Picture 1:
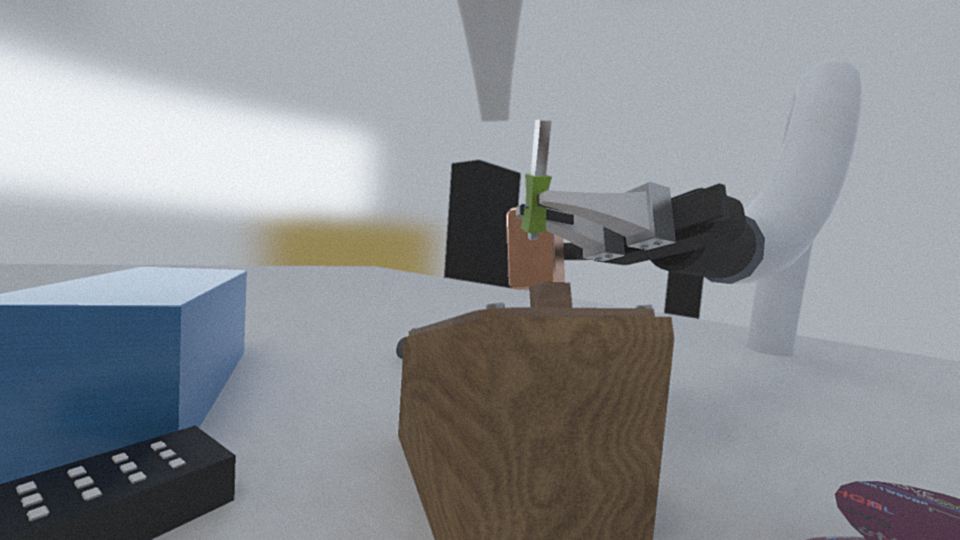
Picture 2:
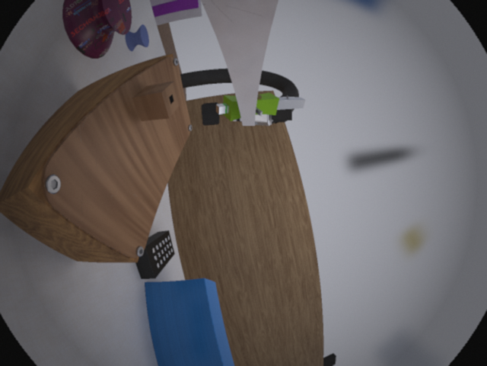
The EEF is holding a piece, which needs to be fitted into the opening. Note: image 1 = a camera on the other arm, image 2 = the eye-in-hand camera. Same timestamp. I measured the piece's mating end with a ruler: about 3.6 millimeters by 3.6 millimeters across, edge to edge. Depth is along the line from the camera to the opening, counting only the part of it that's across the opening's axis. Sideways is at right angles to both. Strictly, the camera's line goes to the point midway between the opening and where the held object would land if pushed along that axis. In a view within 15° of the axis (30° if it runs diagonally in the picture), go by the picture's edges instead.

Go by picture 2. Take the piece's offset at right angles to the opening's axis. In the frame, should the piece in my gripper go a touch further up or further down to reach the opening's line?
up
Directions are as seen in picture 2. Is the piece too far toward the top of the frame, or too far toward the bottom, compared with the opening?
Too far toward the bottom
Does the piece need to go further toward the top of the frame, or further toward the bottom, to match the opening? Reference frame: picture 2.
Further toward the top
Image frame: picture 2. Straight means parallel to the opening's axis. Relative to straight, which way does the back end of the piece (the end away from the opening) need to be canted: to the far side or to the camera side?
Camera side
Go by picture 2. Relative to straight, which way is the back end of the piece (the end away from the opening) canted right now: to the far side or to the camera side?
Far side
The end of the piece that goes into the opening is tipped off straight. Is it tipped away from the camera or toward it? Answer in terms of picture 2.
toward
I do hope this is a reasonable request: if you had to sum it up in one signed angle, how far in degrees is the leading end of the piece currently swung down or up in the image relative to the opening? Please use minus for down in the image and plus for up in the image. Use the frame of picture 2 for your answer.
-6°
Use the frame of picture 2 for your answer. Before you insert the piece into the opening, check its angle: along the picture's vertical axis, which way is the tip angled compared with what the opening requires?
Down
